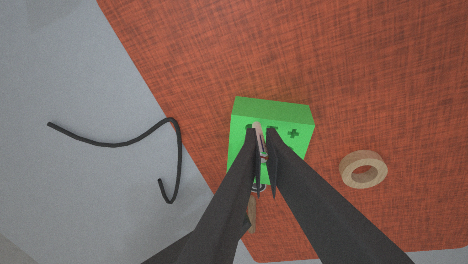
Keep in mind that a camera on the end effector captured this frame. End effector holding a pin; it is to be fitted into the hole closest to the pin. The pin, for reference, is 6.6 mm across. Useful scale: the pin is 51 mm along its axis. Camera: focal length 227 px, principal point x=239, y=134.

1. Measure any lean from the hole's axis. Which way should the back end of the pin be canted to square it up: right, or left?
It should be canted left.
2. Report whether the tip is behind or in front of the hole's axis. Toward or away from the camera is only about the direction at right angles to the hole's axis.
in front
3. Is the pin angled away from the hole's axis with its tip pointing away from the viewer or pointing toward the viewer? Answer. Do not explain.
away
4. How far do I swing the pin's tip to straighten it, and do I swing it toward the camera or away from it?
13°, toward the camera
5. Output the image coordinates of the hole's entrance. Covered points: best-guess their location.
x=250, y=128
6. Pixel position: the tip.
x=256, y=125
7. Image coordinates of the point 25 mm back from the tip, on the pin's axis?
x=259, y=138
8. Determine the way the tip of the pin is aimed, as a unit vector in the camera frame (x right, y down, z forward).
[0.00, -0.38, 0.92]
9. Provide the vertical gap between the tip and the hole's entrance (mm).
0.8
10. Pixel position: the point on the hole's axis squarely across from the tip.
x=249, y=128
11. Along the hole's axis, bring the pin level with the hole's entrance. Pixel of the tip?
x=256, y=124
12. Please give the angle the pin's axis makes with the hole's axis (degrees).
14
